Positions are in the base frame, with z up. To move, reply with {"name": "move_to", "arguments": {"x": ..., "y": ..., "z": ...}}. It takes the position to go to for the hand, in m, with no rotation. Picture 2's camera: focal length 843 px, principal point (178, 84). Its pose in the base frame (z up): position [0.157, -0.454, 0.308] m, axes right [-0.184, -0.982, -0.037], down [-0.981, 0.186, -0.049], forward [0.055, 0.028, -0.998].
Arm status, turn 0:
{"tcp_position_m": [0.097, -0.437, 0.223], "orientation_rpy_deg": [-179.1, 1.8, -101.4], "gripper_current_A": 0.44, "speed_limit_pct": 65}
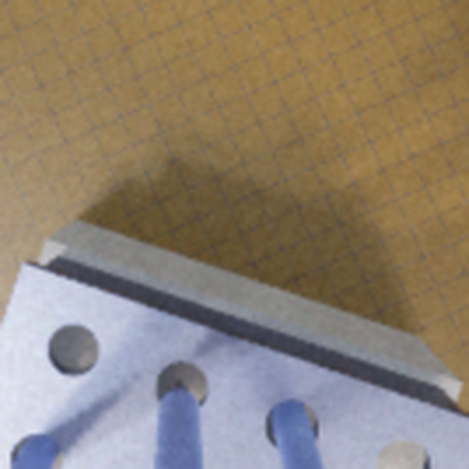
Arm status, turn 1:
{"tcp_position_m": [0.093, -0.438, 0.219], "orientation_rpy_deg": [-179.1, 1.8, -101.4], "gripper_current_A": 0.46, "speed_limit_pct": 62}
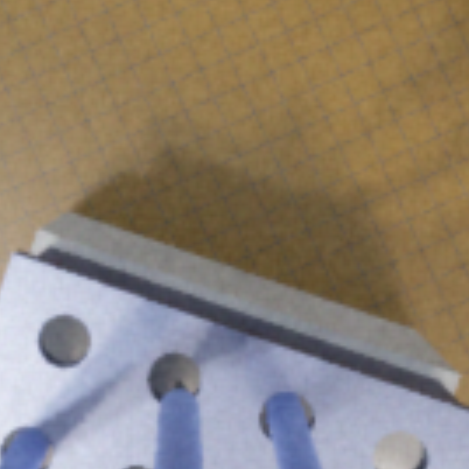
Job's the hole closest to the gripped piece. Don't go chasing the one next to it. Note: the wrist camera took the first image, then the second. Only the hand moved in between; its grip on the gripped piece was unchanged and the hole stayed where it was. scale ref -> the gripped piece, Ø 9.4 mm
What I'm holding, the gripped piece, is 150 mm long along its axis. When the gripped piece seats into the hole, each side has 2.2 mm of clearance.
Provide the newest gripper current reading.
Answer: 0.46 A

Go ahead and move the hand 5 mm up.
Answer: {"name": "move_to", "arguments": {"x": 0.093, "y": -0.438, "z": 0.224}}

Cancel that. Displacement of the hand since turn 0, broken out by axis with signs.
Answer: [-0.004, -0.001, -0.004]

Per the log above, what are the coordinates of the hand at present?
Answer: [0.093, -0.438, 0.219]
